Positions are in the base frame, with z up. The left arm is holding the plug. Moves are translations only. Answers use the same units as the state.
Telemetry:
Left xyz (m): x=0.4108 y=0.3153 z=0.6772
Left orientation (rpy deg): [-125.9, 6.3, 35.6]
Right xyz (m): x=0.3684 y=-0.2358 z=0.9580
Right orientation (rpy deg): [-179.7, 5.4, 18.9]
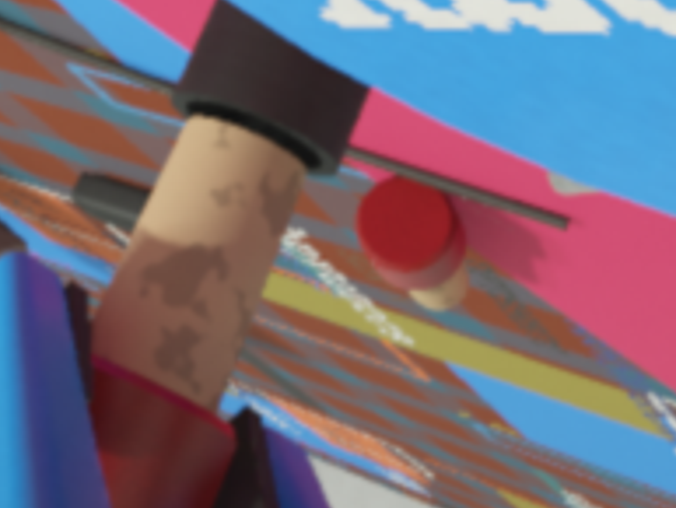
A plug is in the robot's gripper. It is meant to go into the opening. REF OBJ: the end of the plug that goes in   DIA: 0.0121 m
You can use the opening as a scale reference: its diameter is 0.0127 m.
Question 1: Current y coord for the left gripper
0.3153
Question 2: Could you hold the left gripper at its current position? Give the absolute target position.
x=0.4108 y=0.3153 z=0.6772
